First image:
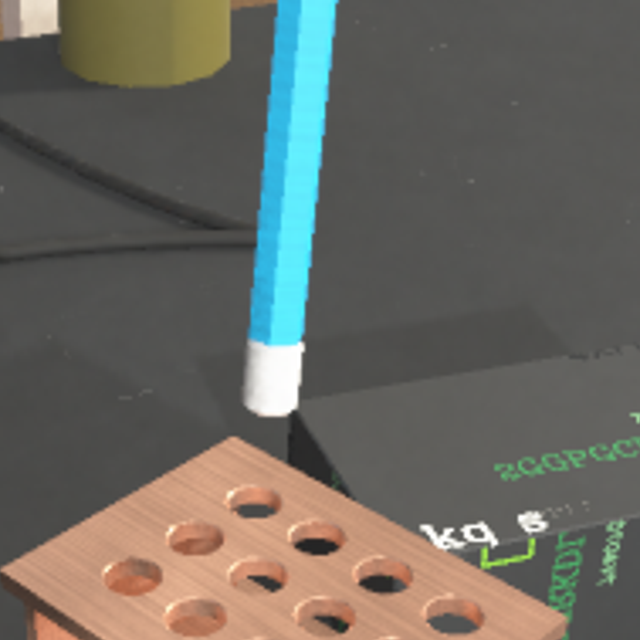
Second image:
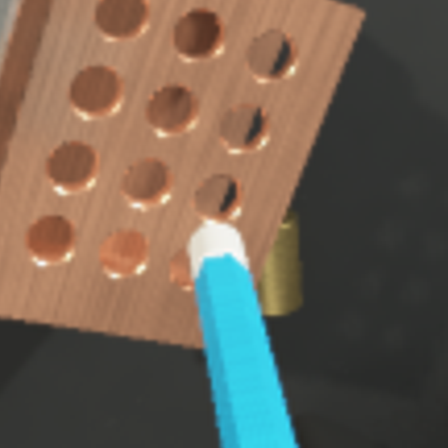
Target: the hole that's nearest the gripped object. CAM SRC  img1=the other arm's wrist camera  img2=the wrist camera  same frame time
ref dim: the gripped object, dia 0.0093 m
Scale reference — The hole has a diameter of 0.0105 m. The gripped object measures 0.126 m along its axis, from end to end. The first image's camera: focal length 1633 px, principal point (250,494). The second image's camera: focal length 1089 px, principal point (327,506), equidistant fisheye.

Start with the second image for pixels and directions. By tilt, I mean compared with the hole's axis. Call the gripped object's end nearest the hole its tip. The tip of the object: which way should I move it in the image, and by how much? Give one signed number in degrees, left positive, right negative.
11°
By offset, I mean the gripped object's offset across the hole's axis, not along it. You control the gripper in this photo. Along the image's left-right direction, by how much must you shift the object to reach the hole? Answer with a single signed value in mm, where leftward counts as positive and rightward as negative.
+3.2 mm
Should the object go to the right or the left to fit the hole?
It should go to the left.
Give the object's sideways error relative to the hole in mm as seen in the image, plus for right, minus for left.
+3.2 mm
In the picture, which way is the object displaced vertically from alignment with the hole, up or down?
Up
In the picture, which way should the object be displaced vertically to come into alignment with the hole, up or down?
Down
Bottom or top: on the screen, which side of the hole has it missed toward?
top
